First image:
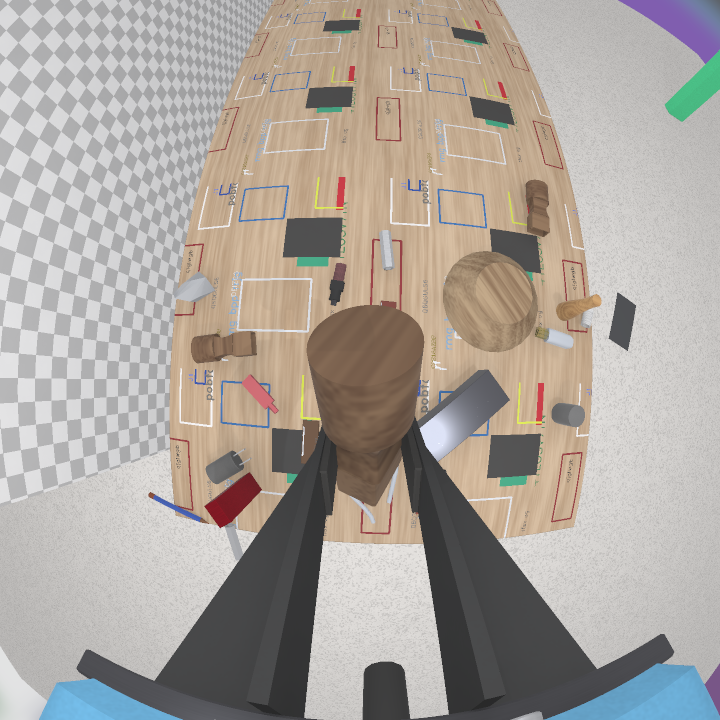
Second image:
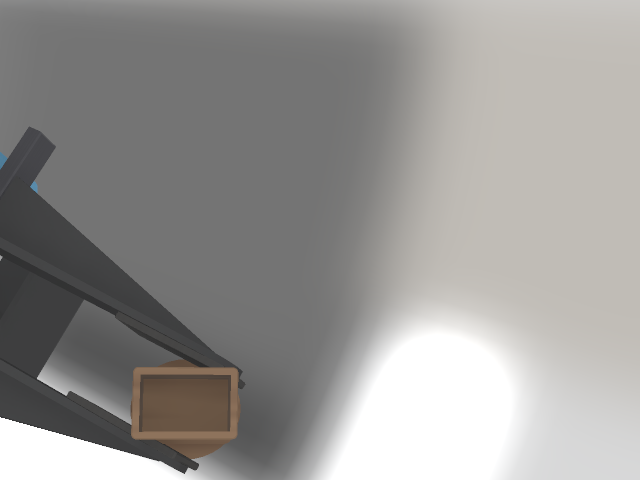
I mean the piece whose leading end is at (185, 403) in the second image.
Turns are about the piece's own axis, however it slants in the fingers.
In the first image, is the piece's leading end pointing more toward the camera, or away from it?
Away

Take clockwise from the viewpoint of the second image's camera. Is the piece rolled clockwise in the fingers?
No
